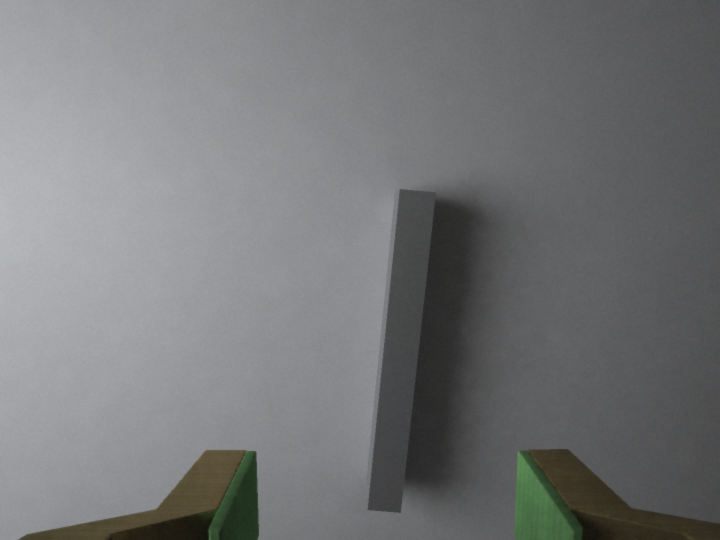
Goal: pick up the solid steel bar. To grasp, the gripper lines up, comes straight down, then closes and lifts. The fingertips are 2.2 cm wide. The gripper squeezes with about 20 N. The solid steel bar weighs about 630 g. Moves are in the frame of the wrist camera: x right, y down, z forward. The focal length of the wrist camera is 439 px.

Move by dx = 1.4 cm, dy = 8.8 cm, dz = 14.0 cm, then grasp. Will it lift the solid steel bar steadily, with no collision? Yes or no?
No

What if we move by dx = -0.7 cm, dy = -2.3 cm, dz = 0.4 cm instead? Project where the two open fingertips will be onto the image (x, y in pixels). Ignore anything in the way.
(233, 390) and (481, 390)

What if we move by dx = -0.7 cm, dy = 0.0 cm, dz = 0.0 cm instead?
(229, 492) and (486, 492)
